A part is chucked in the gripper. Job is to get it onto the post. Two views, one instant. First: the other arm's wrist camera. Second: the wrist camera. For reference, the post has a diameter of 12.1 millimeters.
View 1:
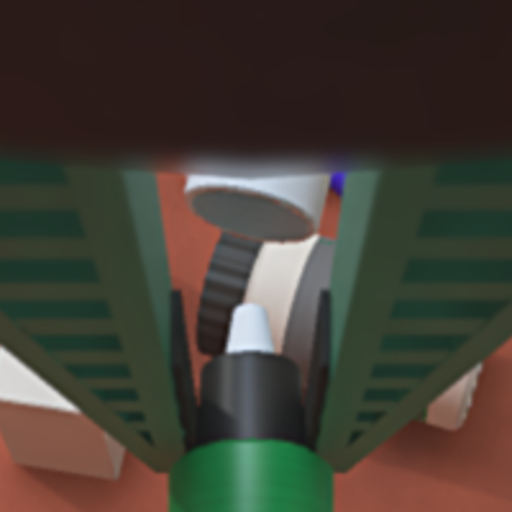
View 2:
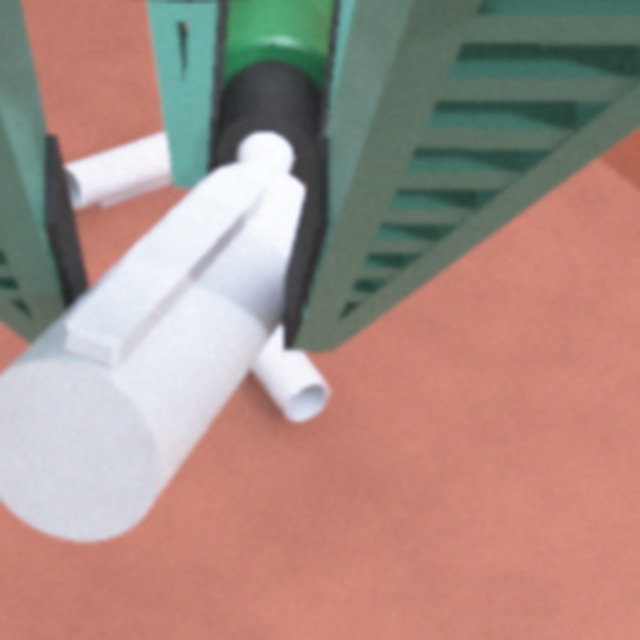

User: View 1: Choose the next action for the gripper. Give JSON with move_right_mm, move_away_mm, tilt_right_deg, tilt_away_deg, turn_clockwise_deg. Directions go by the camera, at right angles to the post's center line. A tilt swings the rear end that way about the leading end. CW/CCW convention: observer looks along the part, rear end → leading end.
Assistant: {"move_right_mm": 0.0, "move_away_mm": 2.0, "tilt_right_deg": -13, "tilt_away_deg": 14, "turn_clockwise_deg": 0}
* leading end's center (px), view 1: [250, 217]
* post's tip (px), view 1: [250, 312]
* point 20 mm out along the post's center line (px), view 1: [250, 155]
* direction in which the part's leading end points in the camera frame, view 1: [-0.23, 0.97, -0.06]
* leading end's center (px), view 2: [254, 235]
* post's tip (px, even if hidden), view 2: [260, 194]
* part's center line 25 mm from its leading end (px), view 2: [174, 327]
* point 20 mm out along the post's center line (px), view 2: [245, 306]
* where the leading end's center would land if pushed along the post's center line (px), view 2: [261, 178]
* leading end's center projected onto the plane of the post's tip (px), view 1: [250, 303]
